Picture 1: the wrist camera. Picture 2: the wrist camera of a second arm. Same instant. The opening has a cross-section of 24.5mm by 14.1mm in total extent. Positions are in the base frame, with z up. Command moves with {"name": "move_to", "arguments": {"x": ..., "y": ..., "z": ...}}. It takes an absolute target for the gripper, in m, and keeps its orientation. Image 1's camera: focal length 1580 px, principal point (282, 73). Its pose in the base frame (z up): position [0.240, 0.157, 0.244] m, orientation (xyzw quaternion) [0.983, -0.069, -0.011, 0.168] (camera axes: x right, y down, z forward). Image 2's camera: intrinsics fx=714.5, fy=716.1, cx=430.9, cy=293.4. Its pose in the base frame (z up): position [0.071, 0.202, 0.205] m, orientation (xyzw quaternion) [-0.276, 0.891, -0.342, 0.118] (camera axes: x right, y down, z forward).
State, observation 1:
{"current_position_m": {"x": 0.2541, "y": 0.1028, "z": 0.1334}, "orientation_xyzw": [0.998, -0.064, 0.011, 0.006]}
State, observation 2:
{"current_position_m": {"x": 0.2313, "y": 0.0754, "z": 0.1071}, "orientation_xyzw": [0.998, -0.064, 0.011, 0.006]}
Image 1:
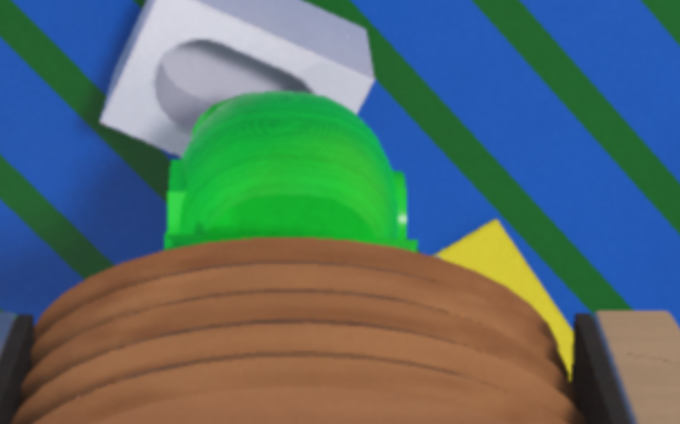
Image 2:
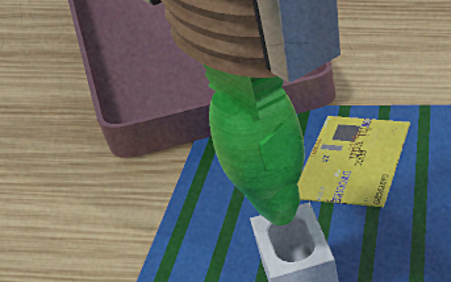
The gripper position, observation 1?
{"x": 0.2541, "y": 0.1028, "z": 0.1334}
